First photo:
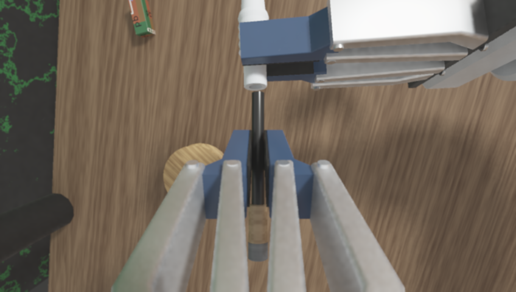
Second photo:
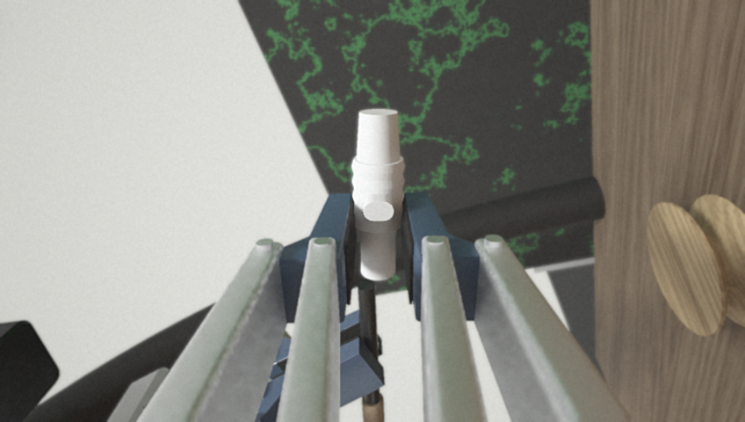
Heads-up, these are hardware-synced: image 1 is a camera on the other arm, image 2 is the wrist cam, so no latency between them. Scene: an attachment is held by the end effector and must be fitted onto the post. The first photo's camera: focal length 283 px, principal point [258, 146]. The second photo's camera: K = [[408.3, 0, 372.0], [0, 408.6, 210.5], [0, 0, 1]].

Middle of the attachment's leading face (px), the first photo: [255, 87]
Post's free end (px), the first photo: [258, 93]
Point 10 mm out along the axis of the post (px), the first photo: [258, 75]
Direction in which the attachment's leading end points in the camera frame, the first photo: [0.03, 0.99, -0.13]
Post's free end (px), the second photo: [366, 285]
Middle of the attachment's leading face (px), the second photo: [378, 271]
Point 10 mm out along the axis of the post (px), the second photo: [365, 262]
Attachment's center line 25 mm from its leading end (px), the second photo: [378, 210]
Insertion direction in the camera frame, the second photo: [0.04, 0.91, 0.42]
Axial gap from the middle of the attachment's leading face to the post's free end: 4.9 mm
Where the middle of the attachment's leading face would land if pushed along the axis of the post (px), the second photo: [378, 282]
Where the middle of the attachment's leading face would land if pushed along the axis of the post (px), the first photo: [255, 95]
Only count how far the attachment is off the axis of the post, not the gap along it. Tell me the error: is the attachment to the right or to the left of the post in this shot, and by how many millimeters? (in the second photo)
To the right, 4.8 millimeters
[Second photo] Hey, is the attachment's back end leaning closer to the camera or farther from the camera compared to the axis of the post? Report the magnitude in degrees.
2° farther
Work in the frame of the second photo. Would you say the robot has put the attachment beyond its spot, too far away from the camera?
Yes
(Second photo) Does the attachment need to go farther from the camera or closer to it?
Closer to the camera, by 1.4 mm.
